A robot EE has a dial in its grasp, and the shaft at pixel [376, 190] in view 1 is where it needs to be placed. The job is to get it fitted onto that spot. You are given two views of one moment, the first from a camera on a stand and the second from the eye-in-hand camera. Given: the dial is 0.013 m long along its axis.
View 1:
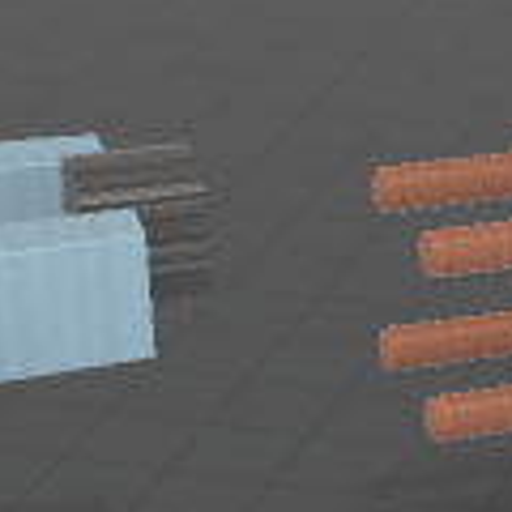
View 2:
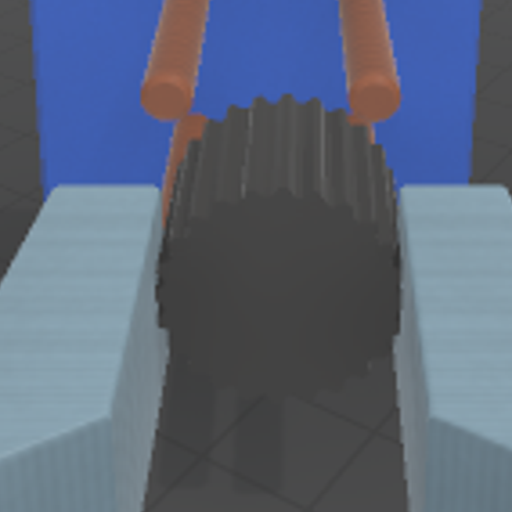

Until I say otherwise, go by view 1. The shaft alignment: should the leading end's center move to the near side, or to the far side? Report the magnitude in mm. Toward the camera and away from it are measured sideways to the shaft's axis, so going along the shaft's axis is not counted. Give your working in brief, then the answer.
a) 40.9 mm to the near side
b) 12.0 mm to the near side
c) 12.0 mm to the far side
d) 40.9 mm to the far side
View 1: leading end at (196, 219), shaft at (376, 190)
View 2: leading end at (284, 193), shaft at (166, 100)
Let g be the gap along the axis, d the offset away from view 1's camera, and s the offset downward in view 1
s ≈ 0.8 mm
In view 1 it looks 20.0 mm out along the axis: 0.97 g + 0.22 d = 20.0
In view 2 it looks 10.4 mm across the axis (right is positive): -0.83 d + 0.57 s = 10.4
Solving: g = 23.3 mm, d = -12.0 mm
Answer: c
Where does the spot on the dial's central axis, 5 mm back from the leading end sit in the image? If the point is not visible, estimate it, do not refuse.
(151, 225)
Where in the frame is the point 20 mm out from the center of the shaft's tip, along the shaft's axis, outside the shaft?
(206, 211)
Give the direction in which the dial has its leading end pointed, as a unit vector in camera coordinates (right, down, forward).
[0.95, -0.15, 0.27]
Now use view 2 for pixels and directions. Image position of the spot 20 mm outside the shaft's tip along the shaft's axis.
(142, 212)
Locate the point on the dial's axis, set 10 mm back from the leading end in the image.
(281, 269)
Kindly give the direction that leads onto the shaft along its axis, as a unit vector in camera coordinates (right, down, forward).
[-0.02, -0.33, 0.94]
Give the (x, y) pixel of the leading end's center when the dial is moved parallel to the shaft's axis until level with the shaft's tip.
(285, 65)
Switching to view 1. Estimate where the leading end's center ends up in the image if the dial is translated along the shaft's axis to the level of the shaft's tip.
(401, 195)
